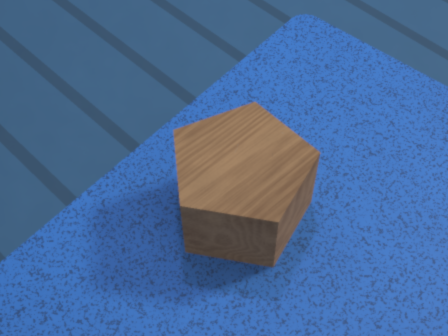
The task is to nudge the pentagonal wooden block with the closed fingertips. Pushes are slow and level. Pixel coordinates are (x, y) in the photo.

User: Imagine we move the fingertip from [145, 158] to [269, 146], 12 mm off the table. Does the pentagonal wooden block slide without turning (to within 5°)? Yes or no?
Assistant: No
